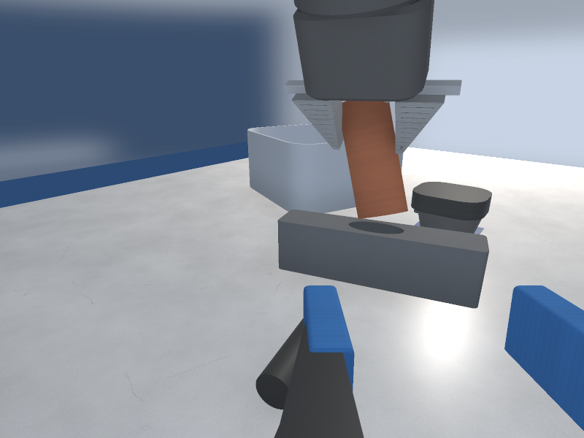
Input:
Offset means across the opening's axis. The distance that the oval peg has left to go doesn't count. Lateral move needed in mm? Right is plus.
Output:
-4.0 mm

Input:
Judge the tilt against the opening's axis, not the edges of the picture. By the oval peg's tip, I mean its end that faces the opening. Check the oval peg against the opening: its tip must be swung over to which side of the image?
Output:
Left

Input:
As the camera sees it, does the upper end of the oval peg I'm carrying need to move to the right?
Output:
Yes

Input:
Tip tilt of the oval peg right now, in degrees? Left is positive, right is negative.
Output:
-14°

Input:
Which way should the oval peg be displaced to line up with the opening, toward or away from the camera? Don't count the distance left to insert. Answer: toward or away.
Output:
toward

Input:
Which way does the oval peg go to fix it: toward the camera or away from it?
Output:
Toward the camera, 8.1 mm.

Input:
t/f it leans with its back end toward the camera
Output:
false
